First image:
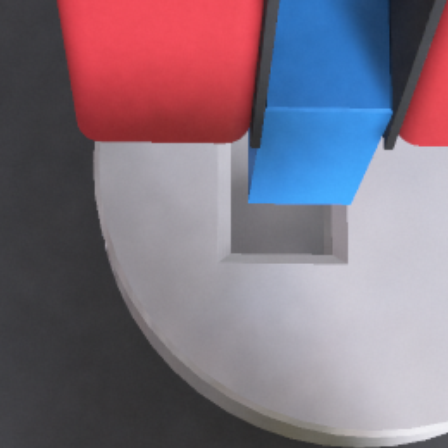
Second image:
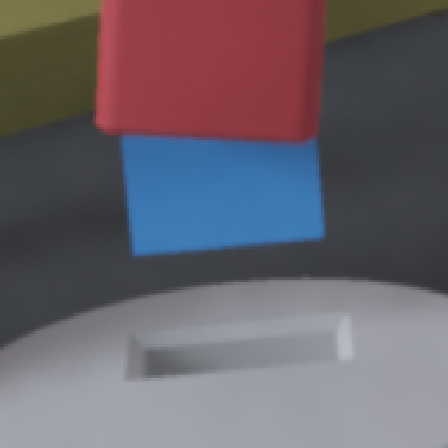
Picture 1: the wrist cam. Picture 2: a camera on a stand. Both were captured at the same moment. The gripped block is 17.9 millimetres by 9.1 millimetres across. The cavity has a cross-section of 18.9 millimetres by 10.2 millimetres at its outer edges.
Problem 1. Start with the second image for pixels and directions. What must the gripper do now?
It's lined up and straight, so guide it straight in.
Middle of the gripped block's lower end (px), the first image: (298, 108)
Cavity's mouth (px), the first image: (282, 158)
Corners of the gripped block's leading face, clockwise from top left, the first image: (248, 14), (348, 15), (350, 205), (247, 204)
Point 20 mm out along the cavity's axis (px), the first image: (304, 67)
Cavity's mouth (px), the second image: (239, 345)
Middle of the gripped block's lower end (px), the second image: (229, 232)
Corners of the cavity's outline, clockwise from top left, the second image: (143, 336), (335, 317), (339, 354), (139, 374)
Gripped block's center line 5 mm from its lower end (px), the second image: (225, 183)
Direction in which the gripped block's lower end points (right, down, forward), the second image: [0.06, 0.97, 0.25]
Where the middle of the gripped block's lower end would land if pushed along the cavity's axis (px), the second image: (240, 346)
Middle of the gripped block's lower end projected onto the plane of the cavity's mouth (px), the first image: (286, 157)
